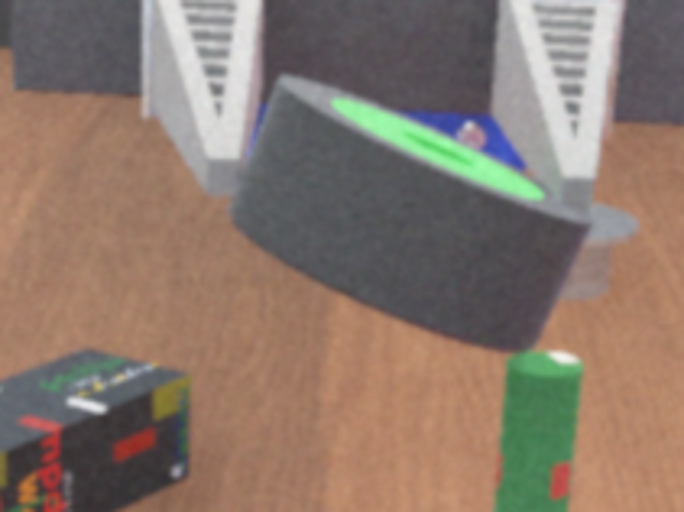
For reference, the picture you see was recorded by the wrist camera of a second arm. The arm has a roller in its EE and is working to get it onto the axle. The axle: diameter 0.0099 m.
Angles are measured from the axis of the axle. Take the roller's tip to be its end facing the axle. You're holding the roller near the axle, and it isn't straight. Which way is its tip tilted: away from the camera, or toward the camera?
toward

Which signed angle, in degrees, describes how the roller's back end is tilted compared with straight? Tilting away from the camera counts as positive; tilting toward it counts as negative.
+6.3°

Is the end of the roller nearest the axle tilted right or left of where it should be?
left

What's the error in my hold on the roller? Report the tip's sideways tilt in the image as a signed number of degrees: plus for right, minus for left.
-19.7°

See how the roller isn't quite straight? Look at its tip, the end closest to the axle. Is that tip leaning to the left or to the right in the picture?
Left

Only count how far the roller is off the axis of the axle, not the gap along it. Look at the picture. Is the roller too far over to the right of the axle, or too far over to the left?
left
